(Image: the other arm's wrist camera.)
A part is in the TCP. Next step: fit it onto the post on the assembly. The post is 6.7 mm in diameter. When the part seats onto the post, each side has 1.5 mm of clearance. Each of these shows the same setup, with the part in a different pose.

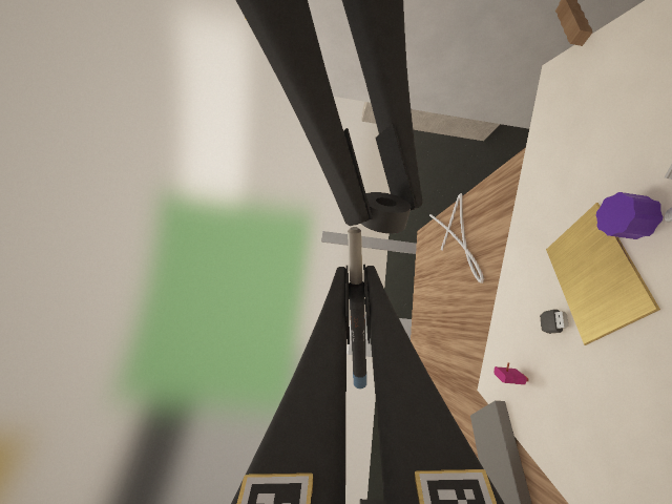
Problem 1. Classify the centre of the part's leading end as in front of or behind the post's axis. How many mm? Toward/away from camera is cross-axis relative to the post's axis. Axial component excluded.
1.3 mm behind

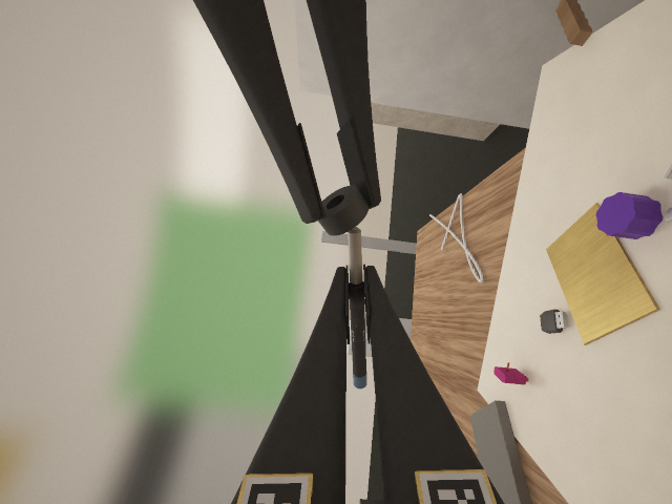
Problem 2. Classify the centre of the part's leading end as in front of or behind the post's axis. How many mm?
1.9 mm in front

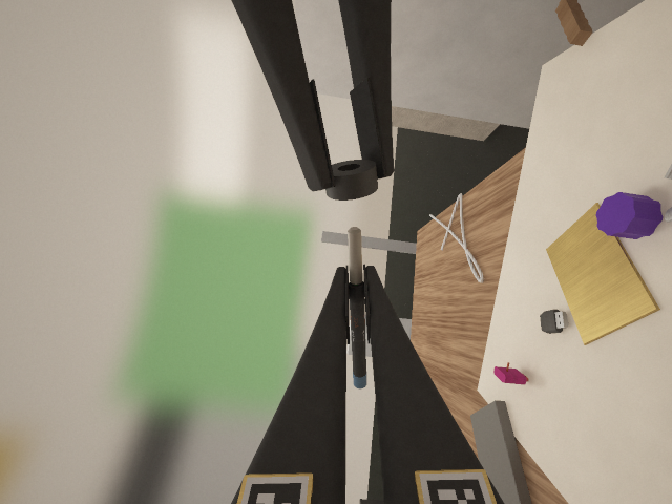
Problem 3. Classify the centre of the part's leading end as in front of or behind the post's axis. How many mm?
4.0 mm in front

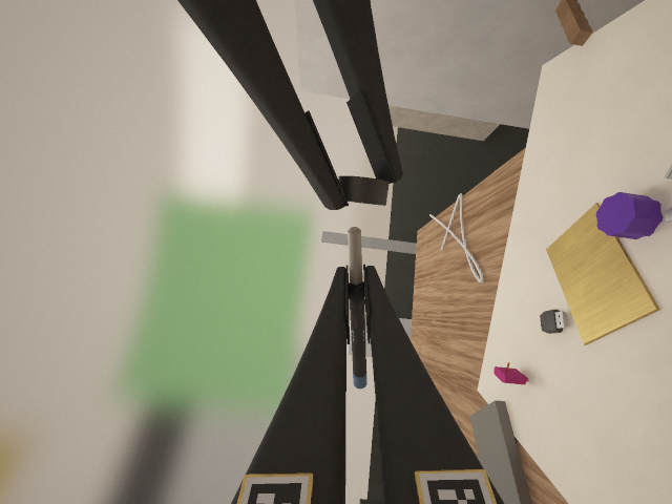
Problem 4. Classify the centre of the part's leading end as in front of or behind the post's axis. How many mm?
0.8 mm in front
